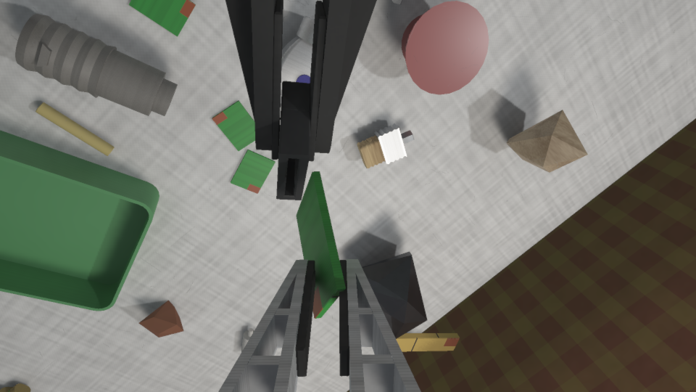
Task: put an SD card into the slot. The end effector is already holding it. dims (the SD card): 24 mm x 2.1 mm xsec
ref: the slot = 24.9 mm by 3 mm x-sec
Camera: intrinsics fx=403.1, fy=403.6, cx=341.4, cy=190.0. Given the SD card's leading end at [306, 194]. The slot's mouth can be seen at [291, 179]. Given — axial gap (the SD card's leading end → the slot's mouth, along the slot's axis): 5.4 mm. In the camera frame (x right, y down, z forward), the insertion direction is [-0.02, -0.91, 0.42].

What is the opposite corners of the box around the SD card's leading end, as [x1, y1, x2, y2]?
[295, 170, 319, 214]
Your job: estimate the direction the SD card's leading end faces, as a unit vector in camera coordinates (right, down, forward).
[-0.21, -0.85, 0.48]
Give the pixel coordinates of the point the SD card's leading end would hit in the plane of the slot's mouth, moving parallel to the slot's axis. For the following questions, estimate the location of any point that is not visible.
[307, 177]
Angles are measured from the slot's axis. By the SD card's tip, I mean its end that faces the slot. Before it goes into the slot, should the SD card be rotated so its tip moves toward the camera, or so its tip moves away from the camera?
It should be rotated so its tip moves toward the camera.
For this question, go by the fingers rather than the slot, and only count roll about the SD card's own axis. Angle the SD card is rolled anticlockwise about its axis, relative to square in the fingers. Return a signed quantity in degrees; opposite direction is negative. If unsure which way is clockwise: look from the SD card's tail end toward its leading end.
-16
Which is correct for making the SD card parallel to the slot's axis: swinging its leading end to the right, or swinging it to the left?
Right
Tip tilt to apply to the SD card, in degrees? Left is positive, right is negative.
-10°
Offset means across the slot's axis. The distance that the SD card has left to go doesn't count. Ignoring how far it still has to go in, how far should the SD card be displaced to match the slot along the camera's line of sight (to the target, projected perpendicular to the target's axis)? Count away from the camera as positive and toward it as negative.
+1.7 mm
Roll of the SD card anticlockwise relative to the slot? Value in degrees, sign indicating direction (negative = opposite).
-7
